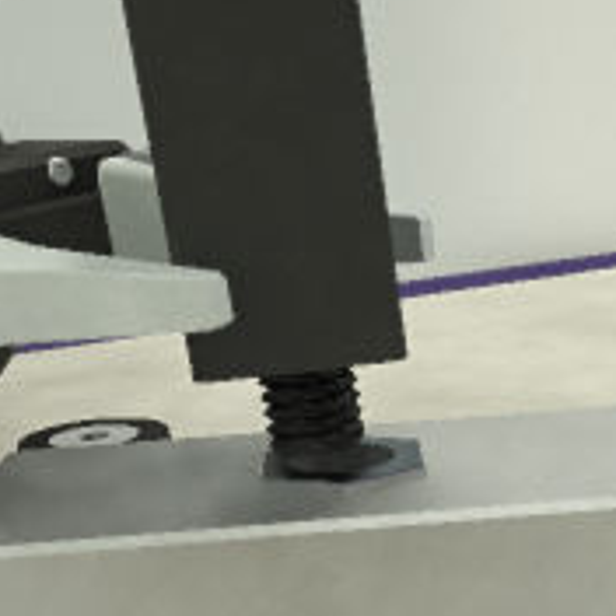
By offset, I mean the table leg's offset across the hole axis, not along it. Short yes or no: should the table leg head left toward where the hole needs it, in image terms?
No

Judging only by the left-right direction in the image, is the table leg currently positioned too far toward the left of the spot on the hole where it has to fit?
Yes

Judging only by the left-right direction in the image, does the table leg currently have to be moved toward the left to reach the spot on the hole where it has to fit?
No

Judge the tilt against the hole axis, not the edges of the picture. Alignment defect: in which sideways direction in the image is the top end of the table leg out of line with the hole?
Left

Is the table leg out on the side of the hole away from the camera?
Yes

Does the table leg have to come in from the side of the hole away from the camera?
Yes
